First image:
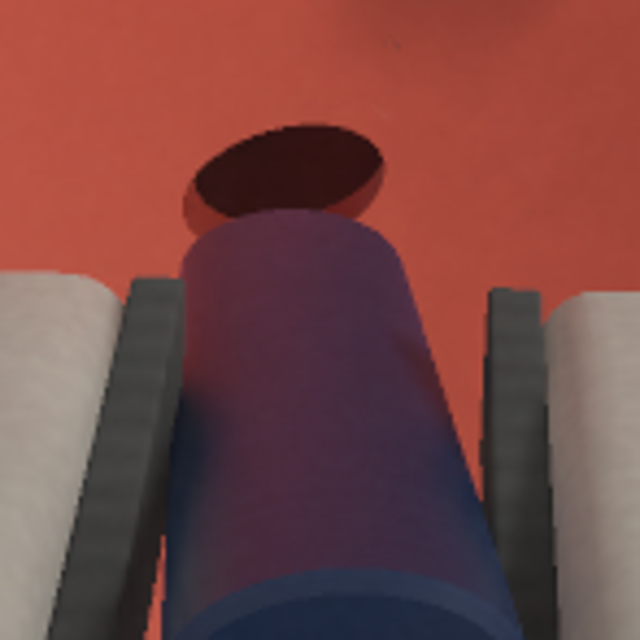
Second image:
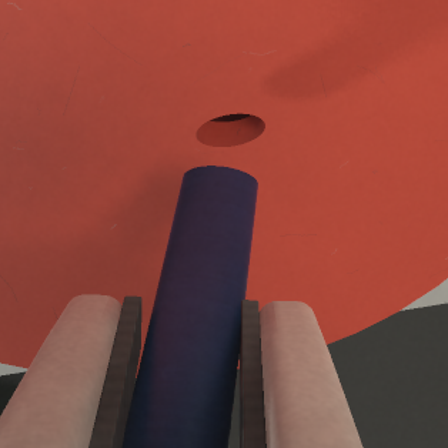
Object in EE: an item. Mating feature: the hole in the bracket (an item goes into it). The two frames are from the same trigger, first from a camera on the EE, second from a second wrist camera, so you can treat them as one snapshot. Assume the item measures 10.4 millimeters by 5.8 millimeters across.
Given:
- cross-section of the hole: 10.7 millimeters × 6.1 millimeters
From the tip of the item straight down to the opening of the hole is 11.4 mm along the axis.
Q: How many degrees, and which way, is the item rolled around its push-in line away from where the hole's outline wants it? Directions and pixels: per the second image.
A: 17° clockwise.
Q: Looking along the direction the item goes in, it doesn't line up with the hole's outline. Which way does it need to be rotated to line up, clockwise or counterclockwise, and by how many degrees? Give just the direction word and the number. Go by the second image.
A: counterclockwise 17
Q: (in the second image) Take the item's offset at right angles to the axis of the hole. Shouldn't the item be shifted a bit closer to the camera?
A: No
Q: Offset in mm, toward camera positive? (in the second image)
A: 1 mm
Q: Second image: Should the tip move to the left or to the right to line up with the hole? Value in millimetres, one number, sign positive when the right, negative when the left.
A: 1
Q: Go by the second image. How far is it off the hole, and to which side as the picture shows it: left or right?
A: 1 mm to the left
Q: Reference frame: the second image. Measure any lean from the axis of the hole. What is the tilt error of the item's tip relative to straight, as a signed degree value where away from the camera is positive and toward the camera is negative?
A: -2°
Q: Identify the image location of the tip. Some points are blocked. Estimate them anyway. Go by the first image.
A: (291, 270)
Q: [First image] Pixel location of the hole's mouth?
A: (283, 188)
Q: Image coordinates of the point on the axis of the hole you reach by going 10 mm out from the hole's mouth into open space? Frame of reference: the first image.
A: (269, 241)
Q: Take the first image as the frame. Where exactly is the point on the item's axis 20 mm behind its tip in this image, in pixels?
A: (309, 404)
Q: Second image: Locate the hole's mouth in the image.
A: (230, 130)
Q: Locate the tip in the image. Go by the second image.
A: (220, 178)
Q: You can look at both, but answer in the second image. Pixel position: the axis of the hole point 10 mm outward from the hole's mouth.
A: (229, 177)
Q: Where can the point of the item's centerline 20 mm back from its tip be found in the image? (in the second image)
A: (199, 303)
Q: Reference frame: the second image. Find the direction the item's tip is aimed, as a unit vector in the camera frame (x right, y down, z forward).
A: [0.09, -0.55, 0.83]
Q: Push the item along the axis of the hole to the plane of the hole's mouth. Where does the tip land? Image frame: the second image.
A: (223, 125)
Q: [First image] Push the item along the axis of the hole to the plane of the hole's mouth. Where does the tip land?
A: (305, 207)
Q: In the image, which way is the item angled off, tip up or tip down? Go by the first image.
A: Tip down
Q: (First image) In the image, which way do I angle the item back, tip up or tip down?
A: Tip up
